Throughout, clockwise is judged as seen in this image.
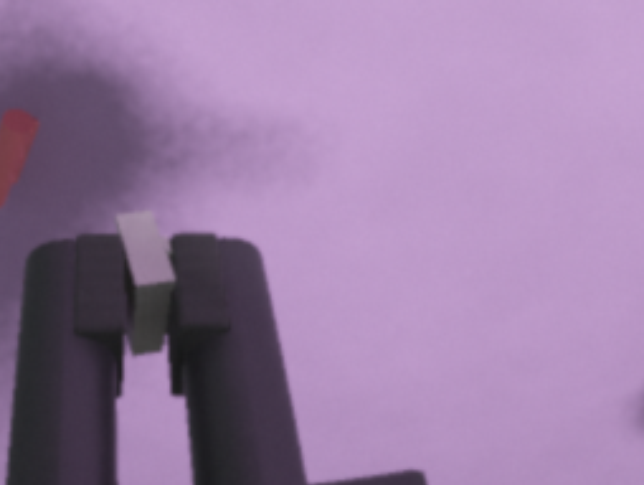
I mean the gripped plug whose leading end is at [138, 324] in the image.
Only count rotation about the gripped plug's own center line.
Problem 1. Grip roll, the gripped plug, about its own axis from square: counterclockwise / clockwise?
counterclockwise
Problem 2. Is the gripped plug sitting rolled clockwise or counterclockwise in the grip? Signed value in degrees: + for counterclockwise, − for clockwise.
10.1
